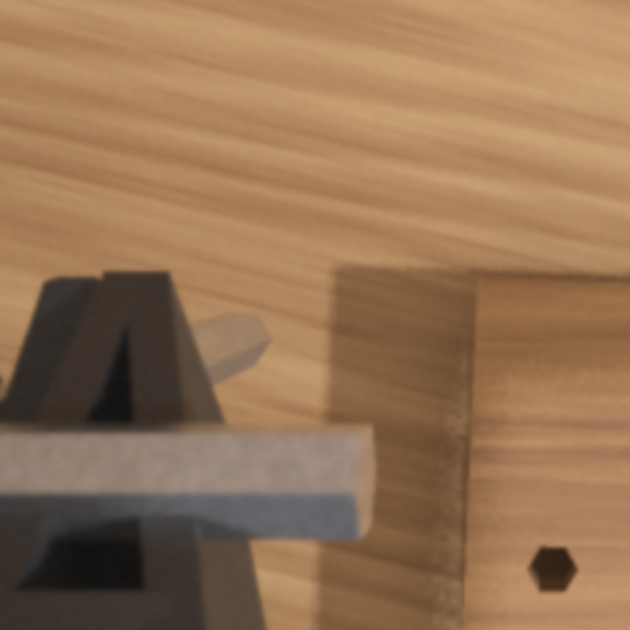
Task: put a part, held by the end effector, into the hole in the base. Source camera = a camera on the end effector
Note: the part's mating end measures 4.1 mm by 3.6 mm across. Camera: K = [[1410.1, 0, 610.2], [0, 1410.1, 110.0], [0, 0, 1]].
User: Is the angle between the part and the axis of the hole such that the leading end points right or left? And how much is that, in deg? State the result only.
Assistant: Right, 2°
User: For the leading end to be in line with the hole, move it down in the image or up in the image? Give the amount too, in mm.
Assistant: Down, 22.4 mm
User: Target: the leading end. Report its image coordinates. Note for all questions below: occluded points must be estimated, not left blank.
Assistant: [243, 337]
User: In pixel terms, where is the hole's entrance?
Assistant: [552, 569]
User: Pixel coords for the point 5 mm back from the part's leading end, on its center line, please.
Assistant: [222, 345]
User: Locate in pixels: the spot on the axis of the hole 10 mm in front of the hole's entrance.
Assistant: [552, 598]
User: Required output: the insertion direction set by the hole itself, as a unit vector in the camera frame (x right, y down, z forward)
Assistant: [-0.04, 0.09, 1.00]
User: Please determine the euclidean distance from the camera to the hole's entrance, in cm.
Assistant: 13.1 cm
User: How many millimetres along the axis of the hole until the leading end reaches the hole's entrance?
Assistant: Unclear when looking along the axis: about 27 to 41 mm. A side view would settle it.
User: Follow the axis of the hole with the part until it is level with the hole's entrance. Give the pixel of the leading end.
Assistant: [315, 314]
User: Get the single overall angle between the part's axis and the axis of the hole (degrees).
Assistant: 3°
